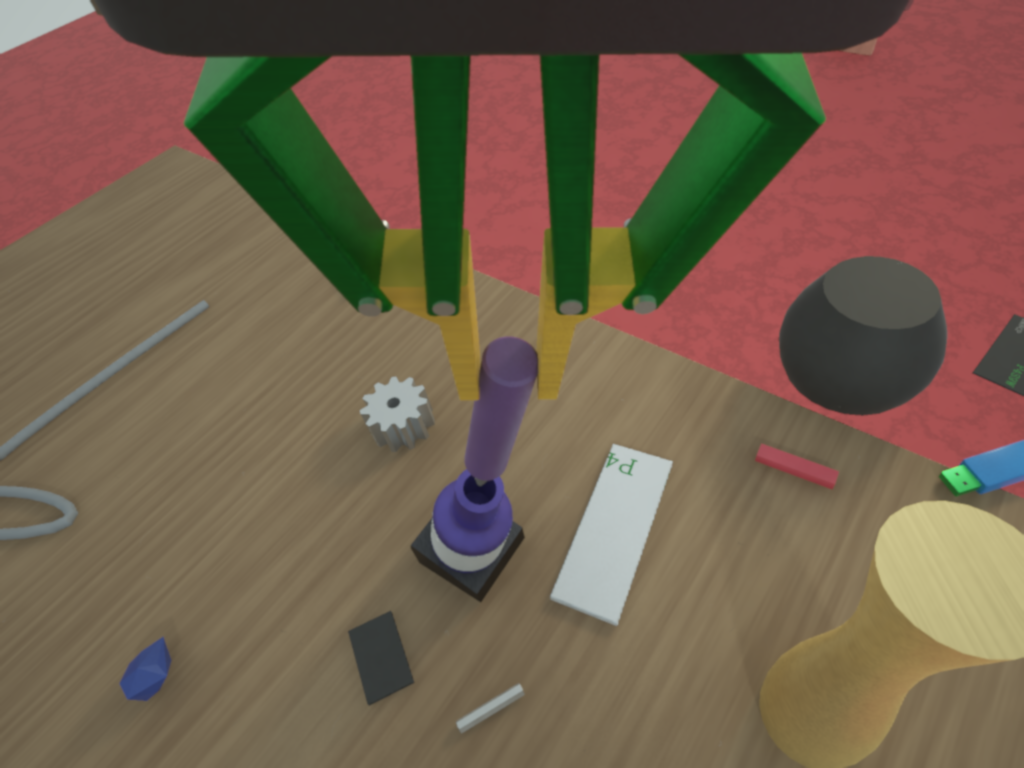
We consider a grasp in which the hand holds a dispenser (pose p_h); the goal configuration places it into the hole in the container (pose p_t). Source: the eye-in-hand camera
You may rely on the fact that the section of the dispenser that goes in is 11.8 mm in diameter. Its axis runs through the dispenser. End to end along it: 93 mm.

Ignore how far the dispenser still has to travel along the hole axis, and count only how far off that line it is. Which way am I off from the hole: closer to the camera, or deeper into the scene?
Deeper into the scene.

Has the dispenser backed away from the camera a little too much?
Yes

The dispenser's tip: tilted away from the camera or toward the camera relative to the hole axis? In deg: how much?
0°

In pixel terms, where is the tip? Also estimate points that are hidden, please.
[480, 482]

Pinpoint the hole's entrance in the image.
[479, 488]

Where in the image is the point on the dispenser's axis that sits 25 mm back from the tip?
[486, 458]

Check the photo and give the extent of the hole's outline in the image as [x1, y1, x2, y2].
[463, 472, 496, 504]

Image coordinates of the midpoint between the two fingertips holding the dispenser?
[508, 375]

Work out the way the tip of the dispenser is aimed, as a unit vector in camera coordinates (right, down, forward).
[-0.13, 0.48, 0.87]

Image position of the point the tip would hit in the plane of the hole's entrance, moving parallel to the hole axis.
[480, 483]

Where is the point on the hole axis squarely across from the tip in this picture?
[479, 488]

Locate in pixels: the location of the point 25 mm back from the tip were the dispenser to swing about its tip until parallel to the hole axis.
[486, 458]
